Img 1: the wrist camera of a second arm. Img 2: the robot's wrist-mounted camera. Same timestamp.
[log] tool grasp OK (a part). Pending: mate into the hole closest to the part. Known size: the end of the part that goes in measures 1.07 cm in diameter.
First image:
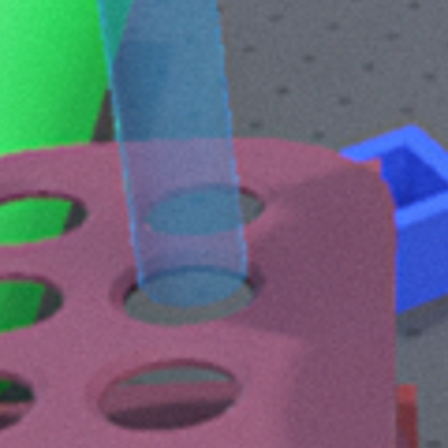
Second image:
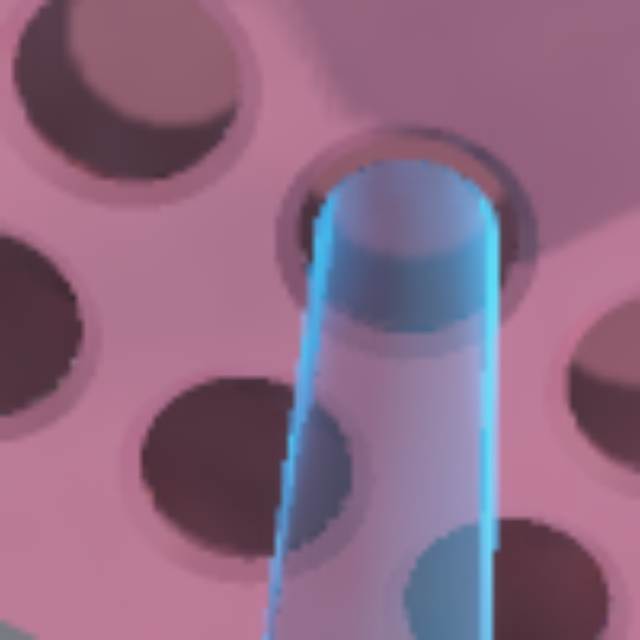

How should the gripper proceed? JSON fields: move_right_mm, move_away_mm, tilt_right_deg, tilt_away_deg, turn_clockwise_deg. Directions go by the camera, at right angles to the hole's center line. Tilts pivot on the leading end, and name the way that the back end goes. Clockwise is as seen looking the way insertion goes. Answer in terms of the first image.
{"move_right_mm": -0.8, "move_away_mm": -0.3, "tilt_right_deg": 0, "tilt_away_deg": 0, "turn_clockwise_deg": 0}
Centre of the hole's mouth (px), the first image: [186, 287]
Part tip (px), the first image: [194, 283]
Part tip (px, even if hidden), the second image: [407, 233]
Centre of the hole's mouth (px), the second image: [407, 244]
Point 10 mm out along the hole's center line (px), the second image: [401, 325]
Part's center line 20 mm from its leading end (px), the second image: [395, 403]
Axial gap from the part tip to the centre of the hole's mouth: 0 mm
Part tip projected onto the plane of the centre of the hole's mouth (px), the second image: [407, 232]
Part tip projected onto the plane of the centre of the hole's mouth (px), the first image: [194, 284]
